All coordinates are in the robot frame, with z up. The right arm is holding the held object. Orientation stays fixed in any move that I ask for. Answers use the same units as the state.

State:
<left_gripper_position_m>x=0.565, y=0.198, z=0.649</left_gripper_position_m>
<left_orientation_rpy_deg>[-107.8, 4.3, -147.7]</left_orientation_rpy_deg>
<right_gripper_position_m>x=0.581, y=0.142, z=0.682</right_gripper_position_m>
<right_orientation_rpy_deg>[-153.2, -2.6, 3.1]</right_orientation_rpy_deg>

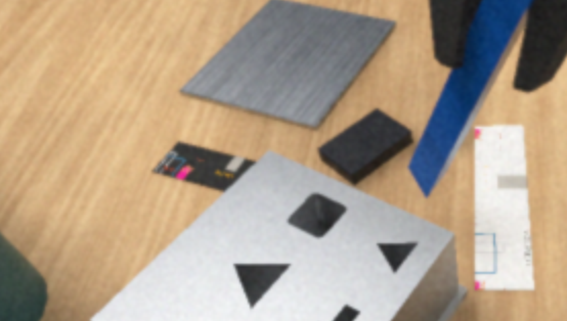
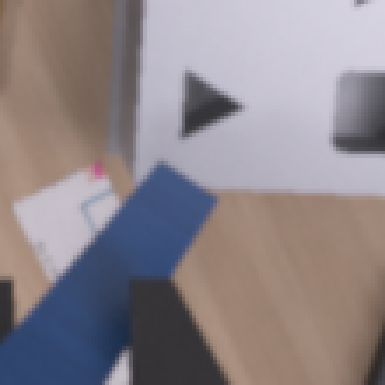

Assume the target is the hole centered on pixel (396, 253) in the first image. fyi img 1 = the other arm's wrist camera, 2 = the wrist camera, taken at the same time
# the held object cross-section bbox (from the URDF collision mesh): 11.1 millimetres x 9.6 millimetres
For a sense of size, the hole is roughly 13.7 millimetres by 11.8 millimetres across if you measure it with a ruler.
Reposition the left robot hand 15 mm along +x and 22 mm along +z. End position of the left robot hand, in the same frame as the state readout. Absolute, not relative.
x=0.580, y=0.198, z=0.671
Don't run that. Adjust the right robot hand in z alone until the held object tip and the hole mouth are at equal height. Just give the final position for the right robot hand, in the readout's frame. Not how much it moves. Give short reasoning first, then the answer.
Now at x=0.581, y=0.142, z=0.682
Move by x=0.000, y=0.000, z=-0.029
x: 0.581 + 0.000 = 0.581
y: 0.142 + 0.000 = 0.142
z: 0.682 - 0.029 = 0.653
So: x=0.581, y=0.142, z=0.653
